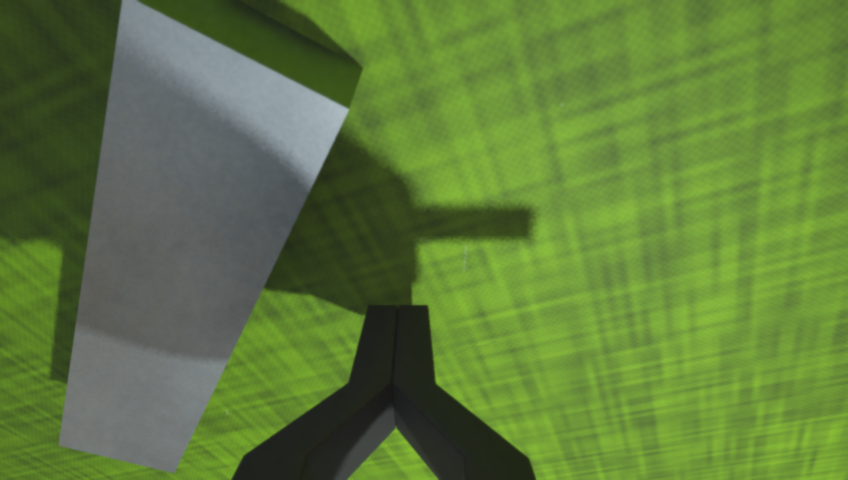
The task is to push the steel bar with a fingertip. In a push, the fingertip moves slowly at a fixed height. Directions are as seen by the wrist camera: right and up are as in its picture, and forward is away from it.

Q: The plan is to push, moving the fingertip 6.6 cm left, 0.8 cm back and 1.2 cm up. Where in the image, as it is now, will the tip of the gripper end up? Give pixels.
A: [156, 291]

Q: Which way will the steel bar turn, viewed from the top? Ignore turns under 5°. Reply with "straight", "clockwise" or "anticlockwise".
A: anticlockwise
